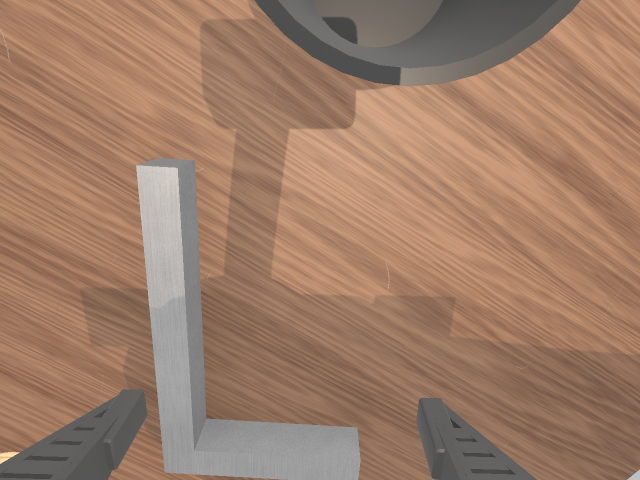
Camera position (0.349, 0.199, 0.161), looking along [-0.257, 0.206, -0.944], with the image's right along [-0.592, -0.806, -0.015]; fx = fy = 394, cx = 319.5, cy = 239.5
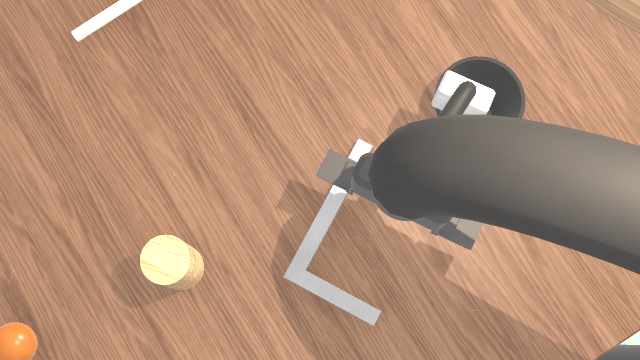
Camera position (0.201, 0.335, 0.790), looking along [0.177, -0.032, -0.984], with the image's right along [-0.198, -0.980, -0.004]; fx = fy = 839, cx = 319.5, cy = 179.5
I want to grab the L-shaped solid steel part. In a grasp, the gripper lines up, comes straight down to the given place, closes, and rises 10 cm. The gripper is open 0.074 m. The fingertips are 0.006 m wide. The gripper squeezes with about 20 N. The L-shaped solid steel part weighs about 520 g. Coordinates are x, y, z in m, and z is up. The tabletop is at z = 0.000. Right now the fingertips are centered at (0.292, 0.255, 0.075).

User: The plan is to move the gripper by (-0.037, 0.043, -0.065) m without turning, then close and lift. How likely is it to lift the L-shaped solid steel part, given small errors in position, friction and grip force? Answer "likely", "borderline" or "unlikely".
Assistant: unlikely
